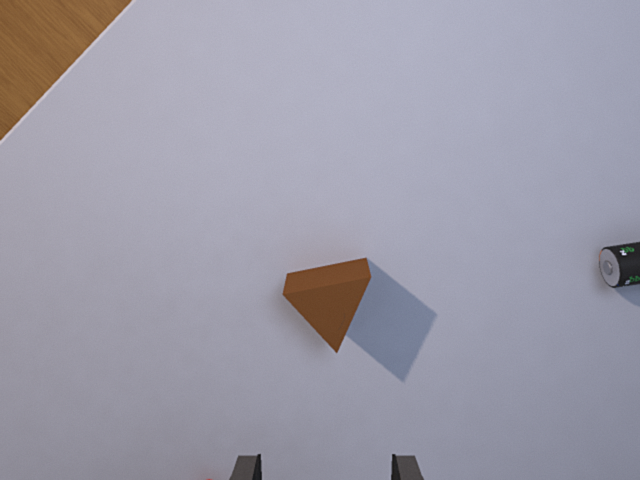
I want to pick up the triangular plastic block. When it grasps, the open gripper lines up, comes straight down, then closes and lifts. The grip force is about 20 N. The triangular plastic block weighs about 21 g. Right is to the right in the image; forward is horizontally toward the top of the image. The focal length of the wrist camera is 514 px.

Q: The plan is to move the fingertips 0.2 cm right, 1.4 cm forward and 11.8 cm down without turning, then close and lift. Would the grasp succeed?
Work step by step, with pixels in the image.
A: Open fingertips: (291, 286) and (366, 286)
Their height above the table: 1.3 cm
Way in: a finger hits the triangular plastic block at (287, 299).
Answer: No
